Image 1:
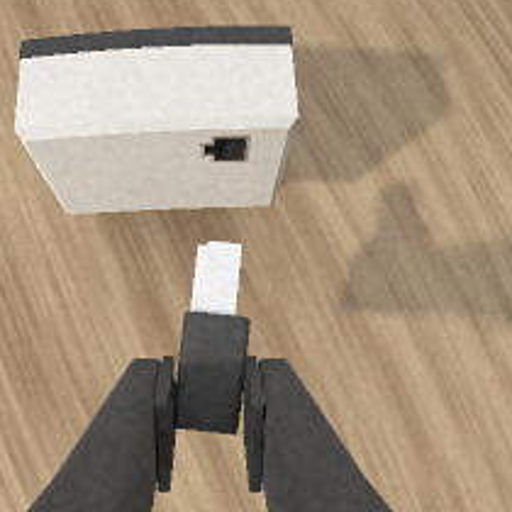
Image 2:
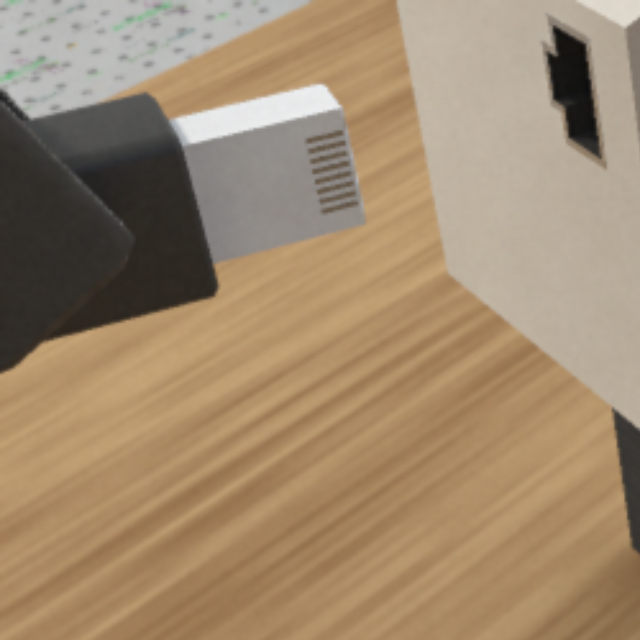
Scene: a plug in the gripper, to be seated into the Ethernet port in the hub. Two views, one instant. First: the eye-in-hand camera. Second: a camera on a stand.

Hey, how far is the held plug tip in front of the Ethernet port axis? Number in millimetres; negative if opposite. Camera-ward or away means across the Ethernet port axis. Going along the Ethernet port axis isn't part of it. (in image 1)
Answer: 0.2

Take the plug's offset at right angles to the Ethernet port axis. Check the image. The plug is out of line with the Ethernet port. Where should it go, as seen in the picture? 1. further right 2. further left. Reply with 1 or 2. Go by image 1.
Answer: 1

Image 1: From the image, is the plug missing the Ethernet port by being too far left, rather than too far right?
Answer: Yes

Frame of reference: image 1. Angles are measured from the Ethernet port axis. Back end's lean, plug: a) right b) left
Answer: b

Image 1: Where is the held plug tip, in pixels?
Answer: (224, 250)

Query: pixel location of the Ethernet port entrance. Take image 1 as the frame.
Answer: (230, 149)

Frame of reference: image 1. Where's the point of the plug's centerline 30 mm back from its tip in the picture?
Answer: (209, 393)

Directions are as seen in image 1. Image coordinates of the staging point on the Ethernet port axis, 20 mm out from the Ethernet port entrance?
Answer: (233, 234)

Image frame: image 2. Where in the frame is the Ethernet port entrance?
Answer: (577, 92)

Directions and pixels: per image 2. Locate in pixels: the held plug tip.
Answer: (346, 153)

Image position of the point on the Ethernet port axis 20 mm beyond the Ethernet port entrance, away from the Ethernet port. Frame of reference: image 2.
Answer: (389, 150)

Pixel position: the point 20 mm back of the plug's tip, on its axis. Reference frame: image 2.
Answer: (131, 207)

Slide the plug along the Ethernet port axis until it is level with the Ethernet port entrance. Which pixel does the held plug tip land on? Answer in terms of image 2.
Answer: (567, 85)

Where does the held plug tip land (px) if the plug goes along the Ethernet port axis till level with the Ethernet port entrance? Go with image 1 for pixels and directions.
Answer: (220, 149)

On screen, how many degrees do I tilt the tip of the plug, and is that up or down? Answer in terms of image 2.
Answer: 3.2°, up
